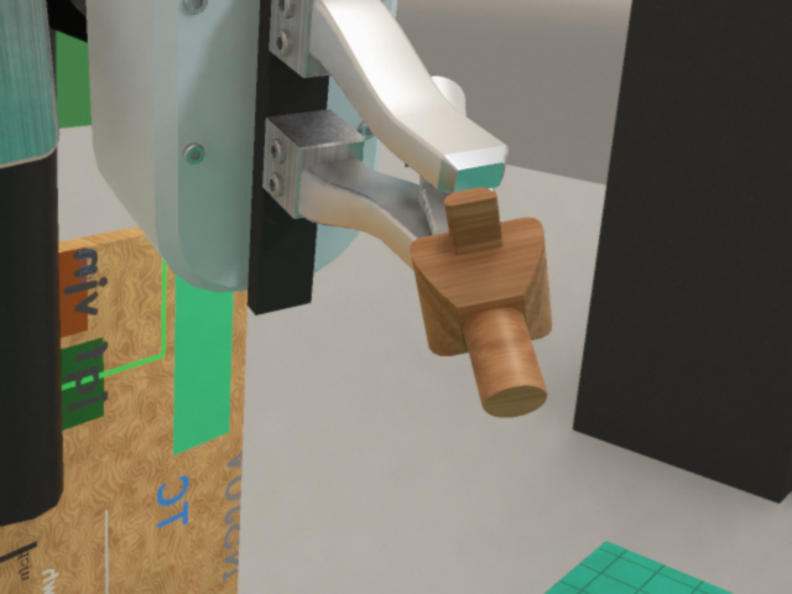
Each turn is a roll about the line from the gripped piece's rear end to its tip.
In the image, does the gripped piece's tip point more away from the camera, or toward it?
Toward
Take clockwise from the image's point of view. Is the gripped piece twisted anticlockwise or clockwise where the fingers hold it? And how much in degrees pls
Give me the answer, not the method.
Anticlockwise, 16 deg
